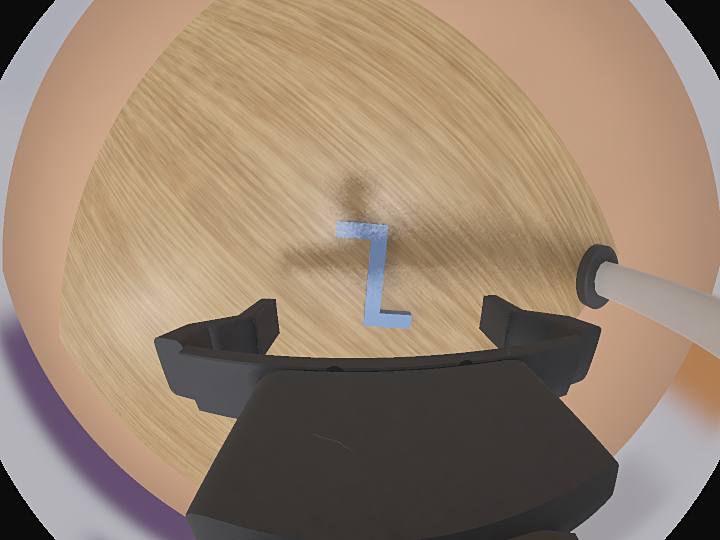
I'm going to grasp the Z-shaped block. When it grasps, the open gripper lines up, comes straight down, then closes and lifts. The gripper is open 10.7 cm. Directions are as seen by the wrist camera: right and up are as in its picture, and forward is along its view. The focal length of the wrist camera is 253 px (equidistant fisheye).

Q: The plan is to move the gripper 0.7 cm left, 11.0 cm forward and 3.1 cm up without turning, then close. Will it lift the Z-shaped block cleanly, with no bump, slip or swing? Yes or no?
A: No

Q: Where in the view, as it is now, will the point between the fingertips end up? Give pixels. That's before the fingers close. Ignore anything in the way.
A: [365, 262]

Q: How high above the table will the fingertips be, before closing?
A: 1.4 cm
